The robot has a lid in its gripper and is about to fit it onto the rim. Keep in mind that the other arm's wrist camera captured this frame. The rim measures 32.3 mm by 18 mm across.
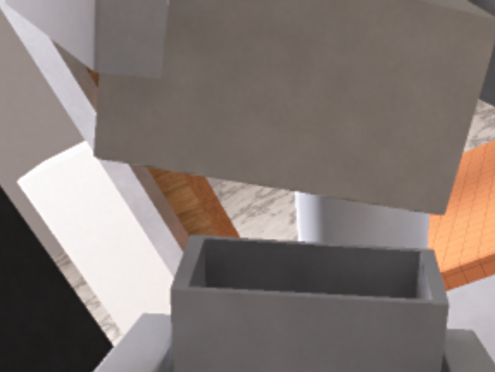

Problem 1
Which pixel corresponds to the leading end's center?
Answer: (267,155)
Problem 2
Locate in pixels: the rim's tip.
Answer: (312,267)
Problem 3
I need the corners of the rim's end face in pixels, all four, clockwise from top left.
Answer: (190,234), (434,249), (449,304), (169,289)
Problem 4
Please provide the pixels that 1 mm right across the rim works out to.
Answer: 8.1
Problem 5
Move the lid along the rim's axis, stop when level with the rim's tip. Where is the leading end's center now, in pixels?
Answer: (266,275)
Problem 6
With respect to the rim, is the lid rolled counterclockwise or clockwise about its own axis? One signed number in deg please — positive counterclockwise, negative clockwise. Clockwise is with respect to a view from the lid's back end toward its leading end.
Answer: +10
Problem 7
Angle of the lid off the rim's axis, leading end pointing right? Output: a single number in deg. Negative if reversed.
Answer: -9
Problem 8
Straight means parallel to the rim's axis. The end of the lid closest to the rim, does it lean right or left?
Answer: It leans left.
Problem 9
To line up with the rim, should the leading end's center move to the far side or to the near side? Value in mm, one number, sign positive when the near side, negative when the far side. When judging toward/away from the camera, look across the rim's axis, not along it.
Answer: -3
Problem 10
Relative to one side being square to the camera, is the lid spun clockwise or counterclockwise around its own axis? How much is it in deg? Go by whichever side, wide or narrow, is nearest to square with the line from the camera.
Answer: Counterclockwise, 10°
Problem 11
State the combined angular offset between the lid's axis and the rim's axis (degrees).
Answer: 9°
